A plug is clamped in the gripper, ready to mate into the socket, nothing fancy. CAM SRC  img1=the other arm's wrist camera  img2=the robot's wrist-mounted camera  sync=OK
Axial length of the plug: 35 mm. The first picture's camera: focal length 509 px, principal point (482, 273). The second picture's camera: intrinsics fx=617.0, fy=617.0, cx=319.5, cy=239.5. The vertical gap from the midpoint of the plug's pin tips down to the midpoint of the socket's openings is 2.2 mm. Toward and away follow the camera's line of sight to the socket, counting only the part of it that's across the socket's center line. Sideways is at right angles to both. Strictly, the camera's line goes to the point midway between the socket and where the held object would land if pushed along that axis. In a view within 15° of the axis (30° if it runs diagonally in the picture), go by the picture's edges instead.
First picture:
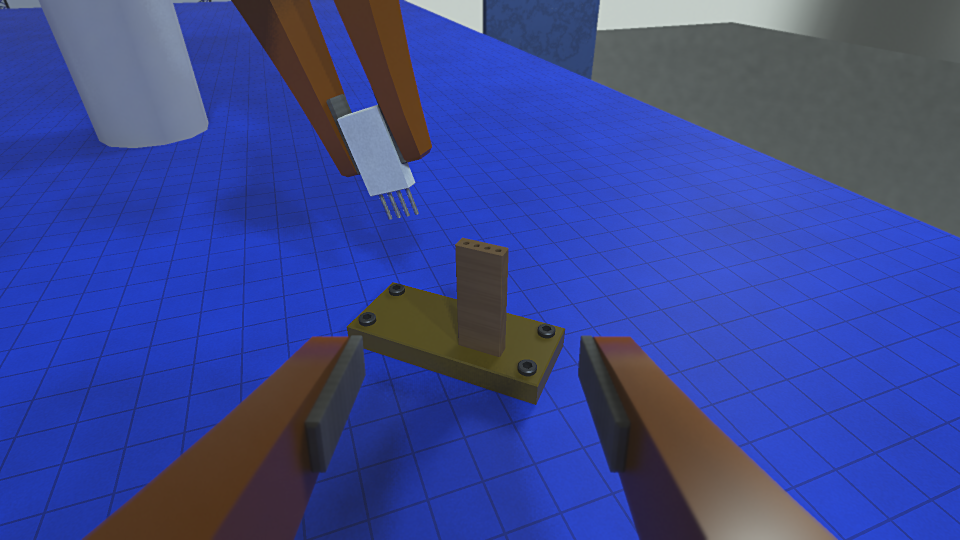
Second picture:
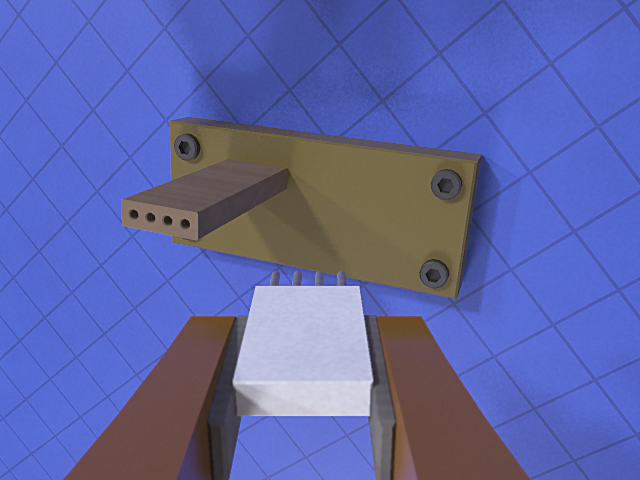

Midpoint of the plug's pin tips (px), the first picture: (403, 216)
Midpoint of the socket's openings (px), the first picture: (481, 246)
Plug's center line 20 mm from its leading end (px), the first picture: (379, 157)
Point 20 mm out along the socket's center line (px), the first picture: (481, 184)
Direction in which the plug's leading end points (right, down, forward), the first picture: [0.31, 0.86, 0.40]
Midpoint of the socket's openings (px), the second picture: (158, 219)
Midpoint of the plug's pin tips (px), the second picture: (308, 274)
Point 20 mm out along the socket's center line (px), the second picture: (81, 255)
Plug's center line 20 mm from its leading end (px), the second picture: (306, 334)
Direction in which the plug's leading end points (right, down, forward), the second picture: [0.00, -0.34, 0.94]
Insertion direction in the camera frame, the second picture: [0.34, -0.30, 0.89]
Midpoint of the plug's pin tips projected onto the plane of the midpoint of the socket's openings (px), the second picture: (313, 270)
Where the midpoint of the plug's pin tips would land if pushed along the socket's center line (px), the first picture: (404, 222)
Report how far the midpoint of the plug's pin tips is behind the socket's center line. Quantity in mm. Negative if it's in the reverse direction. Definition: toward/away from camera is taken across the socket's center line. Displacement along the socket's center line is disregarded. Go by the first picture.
17.5
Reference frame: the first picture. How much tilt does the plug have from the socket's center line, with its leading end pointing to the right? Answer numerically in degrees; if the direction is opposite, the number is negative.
17
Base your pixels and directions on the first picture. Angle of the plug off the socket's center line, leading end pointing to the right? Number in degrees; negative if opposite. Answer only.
17
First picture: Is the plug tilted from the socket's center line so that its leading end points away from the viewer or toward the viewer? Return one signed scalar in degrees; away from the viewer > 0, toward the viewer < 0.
-10
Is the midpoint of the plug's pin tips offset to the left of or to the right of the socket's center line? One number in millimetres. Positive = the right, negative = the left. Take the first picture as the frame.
-23.8
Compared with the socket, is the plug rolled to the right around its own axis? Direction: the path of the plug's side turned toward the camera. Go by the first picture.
Yes
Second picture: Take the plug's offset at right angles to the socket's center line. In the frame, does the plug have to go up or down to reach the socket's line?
It has to go up in the frame.
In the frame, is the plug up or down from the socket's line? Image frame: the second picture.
It's down from the line in the frame.
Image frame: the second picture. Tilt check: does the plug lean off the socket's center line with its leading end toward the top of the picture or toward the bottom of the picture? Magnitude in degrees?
13° up
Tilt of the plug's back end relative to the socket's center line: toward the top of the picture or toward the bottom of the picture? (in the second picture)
Down
